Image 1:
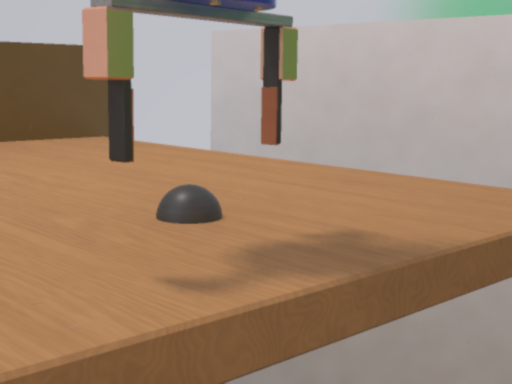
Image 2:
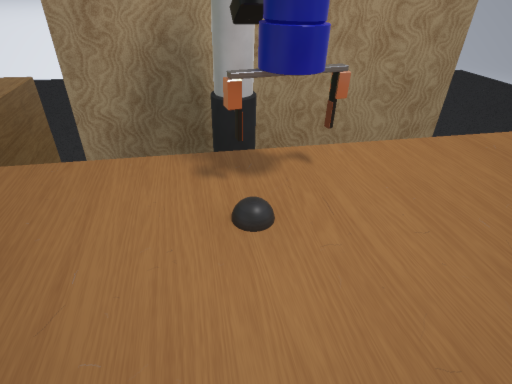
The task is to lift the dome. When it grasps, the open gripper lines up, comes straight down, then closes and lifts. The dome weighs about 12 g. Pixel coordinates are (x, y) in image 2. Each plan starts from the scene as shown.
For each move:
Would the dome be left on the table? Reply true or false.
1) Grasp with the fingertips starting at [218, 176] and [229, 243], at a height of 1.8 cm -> true
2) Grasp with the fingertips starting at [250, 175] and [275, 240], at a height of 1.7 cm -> true
